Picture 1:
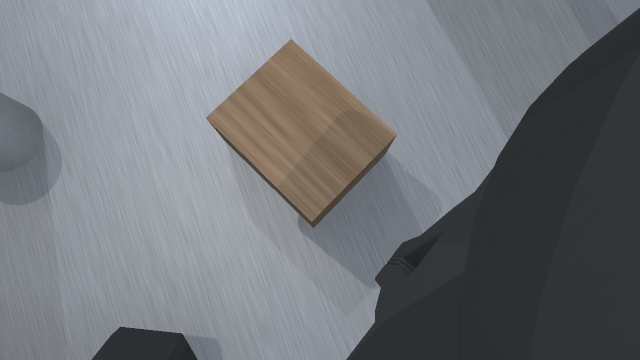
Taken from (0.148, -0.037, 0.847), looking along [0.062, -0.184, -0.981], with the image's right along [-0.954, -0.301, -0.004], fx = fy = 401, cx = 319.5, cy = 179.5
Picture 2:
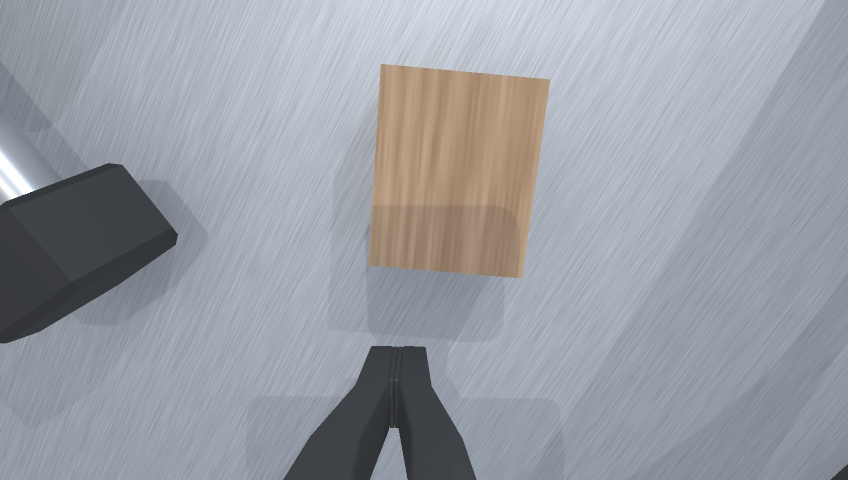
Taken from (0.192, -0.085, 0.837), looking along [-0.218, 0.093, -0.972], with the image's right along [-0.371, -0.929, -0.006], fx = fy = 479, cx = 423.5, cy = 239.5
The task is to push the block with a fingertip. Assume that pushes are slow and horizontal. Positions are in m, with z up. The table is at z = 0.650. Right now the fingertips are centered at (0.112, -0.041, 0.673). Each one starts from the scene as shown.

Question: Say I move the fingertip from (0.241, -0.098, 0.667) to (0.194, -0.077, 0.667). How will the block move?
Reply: It slides, and turns counterclockwise by about 15° (seen from above).

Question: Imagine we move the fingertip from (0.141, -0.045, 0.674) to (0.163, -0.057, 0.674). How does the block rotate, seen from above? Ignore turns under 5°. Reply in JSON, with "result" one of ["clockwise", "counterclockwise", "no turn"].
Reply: {"result": "clockwise"}

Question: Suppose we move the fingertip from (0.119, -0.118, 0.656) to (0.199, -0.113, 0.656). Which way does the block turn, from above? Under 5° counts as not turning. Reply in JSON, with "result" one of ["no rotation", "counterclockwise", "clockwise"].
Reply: {"result": "counterclockwise"}

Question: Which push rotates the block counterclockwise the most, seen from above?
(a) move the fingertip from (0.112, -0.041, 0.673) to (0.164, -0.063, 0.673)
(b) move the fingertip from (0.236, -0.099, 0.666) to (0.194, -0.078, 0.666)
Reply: (b)

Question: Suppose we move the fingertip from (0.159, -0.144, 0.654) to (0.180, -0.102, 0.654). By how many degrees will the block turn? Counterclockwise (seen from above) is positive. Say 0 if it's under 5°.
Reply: 16
